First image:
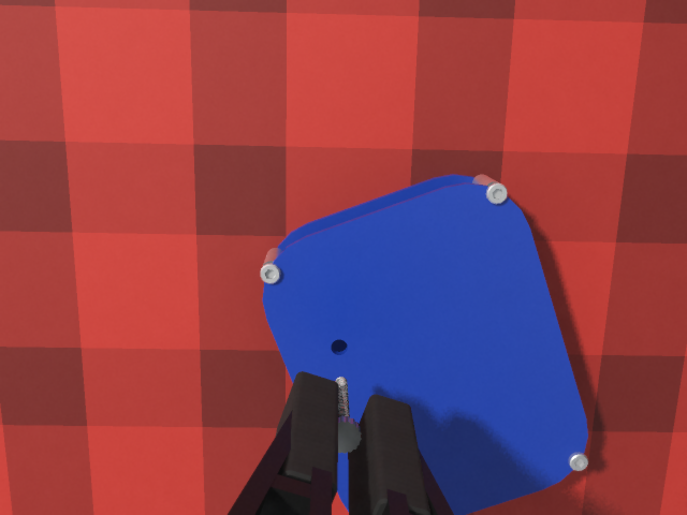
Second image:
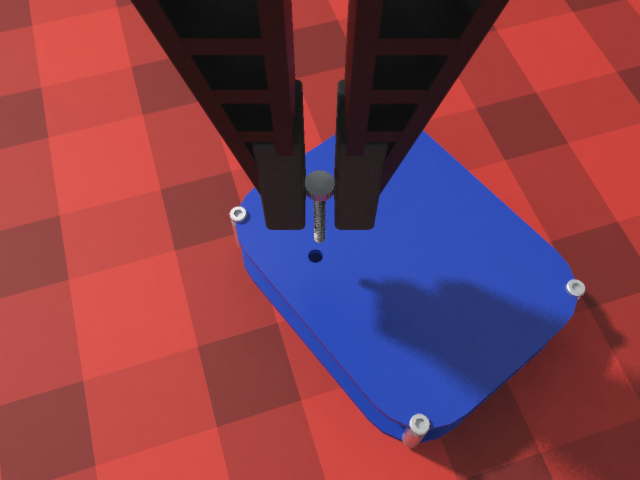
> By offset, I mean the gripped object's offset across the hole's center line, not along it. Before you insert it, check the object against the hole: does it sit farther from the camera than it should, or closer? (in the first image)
Farther
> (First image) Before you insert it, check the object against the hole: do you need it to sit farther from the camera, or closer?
Closer
